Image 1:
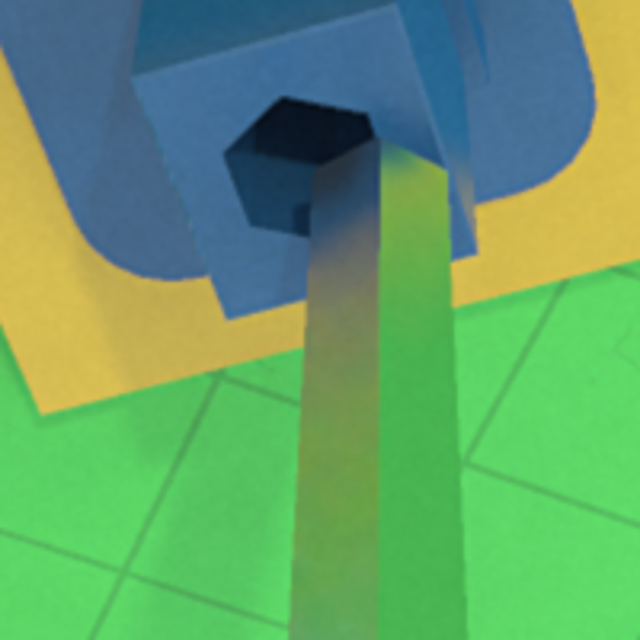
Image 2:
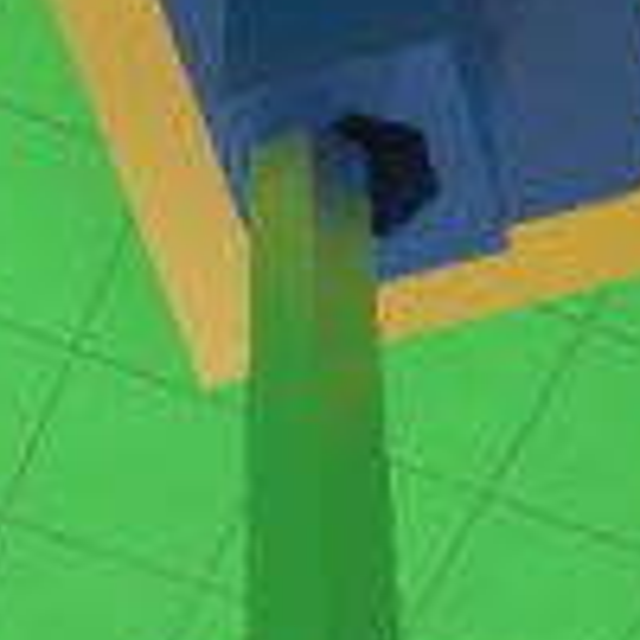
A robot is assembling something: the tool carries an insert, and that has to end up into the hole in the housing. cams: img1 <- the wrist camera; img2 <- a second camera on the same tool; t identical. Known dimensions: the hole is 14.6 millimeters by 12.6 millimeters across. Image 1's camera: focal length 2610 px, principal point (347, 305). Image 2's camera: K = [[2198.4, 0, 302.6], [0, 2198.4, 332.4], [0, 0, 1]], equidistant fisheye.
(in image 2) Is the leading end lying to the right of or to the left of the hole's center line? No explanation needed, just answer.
left
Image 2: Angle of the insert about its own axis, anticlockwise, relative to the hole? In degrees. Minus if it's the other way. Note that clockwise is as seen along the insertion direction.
-17
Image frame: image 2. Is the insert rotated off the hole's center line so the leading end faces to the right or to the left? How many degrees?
1° left
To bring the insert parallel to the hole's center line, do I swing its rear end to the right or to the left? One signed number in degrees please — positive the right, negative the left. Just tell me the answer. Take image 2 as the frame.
-1
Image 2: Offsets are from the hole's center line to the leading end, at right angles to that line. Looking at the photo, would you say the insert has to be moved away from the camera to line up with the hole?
Yes
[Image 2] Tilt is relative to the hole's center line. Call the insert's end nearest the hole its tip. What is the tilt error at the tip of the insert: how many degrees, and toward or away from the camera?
2° toward the camera
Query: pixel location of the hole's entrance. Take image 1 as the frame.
(308, 170)
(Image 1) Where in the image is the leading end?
(380, 205)
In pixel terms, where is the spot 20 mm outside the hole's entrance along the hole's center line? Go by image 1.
(304, 297)
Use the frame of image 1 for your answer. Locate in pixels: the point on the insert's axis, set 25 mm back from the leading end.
(379, 361)
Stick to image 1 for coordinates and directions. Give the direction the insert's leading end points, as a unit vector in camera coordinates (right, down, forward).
[0.01, -0.49, 0.87]
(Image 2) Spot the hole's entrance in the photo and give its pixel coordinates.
(369, 176)
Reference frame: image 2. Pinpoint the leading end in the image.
(308, 178)
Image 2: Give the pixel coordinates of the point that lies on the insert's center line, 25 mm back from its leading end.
(312, 325)
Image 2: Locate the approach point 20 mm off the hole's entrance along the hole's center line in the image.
(375, 281)
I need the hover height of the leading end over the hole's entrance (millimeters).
3
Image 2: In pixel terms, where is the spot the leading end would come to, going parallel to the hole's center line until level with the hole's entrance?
(308, 163)
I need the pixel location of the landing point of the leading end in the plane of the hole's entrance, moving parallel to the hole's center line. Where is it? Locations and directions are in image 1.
(379, 186)
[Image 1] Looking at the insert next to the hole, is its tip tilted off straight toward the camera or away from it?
Its tip is tilted off away from the camera.
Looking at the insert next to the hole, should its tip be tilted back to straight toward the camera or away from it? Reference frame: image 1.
Its tip should be tilted back toward the camera.
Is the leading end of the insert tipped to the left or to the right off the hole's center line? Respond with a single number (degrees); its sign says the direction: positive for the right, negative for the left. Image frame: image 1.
1
